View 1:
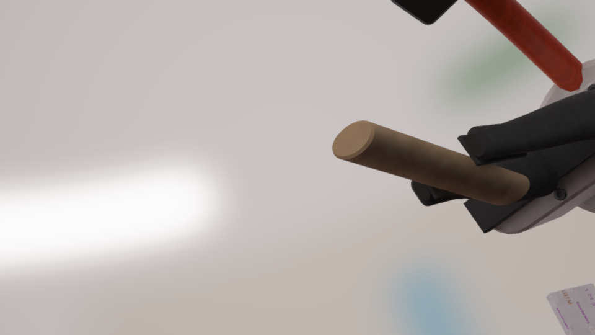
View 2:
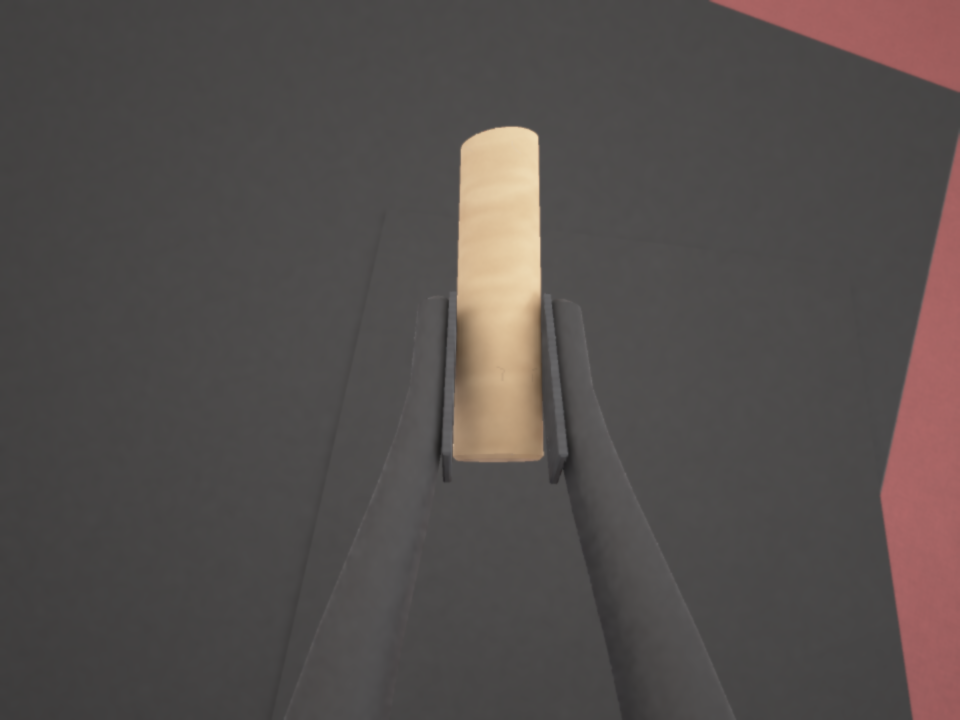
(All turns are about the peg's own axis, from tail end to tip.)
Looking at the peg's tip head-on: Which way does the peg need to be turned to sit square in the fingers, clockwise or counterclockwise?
counterclockwise
